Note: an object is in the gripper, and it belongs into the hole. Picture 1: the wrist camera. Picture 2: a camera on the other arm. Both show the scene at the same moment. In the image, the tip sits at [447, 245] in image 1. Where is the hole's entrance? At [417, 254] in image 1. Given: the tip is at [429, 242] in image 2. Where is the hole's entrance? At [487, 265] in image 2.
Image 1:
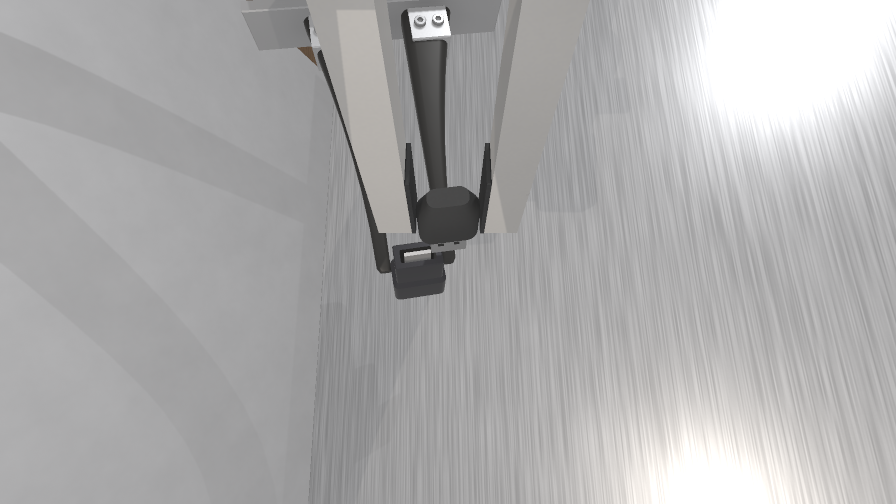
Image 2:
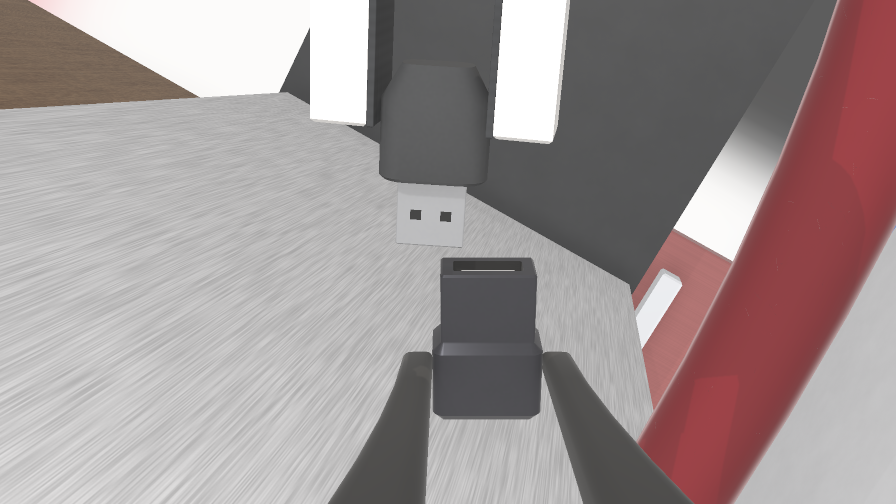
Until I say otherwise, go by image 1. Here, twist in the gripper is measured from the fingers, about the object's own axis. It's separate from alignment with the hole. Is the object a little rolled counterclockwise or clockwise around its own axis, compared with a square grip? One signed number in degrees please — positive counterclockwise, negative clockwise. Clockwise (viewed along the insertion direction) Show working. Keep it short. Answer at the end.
Across its tip, its midline runs from [430, 247] to [465, 243]
Square in the fingers, that would run from [430, 245] to [465, 245]
So it's rolled about 8° counterclockwise
Final answer: 8

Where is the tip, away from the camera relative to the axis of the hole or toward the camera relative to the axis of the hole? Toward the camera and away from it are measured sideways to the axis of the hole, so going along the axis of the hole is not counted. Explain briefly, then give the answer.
Image 1: tip at [447, 245], hole at [417, 254]
Image 2: tip at [429, 242], hole at [487, 265]
Let g be the gap along the axis, d the offset away from image 1's camera, and s the offset to the right in image 1
s ≈ 10.3 mm
In image 1 it looks 3.0 mm out along the axis: 0.41 g + 0.91 d - 0.07 s = 3.0
In image 2 it looks 4.1 mm out along the axis: 0.93 g - 0.35 d + 0.06 s = 4.1
Solving: g = 4.5 mm, d = 2.1 mm
Final answer: Away

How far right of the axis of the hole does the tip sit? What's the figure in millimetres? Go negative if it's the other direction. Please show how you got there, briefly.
Tip at [447, 245], hole at [417, 254]
Gap along the axis ≈ 4.5 mm
Pushed straight in, it lands at [447, 250]
Its miss has a component of 29.1 px right
Scale that way ≈ 2.83 px/mm
Offset = 29.1 / 2.83 = 10.3 mm
Final answer: 10.3

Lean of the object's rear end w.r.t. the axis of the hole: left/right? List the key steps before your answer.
Tip at [447, 245]
30 mm back along its center line: [447, 200]
If it were straight, that would be at [453, 199]
The difference has a component of 5.8 px left
At about 3.51 px/mm, that's 5.8 / 3.51 = 1.7 mm
Its rear end leans asin(1.7 / 30) = 3° that way, so its tip points right
Final answer: Left
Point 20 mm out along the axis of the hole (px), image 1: [417, 227]
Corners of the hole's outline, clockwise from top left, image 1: [399, 250], [434, 245], [436, 258], [401, 263]
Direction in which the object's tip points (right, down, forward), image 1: [0.00, 0.41, 0.91]
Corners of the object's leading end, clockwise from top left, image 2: [397, 235], [463, 240], [462, 248], [395, 244]
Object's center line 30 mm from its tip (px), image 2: [438, 74]
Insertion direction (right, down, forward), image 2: [0.00, 0.94, 0.35]
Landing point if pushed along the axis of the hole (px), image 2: [429, 265]

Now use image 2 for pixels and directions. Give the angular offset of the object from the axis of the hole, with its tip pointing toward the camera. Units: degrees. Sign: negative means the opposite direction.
0

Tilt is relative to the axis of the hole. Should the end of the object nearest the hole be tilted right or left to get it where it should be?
right
